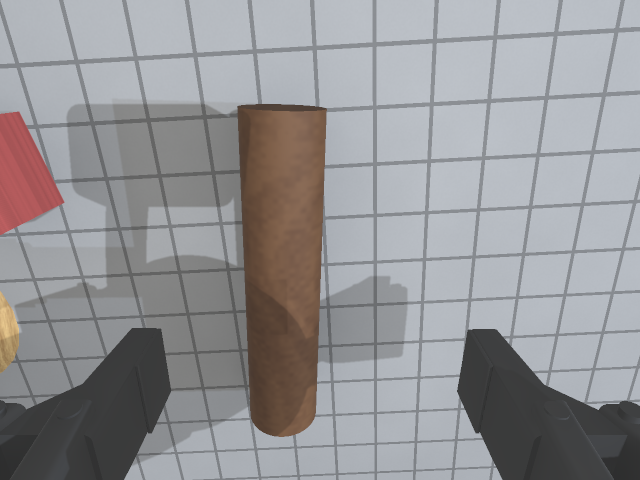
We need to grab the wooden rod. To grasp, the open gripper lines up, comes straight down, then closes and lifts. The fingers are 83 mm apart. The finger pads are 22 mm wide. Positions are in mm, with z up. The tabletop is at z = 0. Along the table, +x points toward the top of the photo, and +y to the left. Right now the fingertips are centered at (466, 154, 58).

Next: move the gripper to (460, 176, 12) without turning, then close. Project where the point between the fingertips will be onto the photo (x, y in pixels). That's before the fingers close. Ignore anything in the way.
(258, 299)

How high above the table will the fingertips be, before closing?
12 mm

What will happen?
It's held firmly, and lifts cleanly.

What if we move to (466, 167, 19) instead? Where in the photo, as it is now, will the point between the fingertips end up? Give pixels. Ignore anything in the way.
(279, 293)

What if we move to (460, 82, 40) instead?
(533, 340)
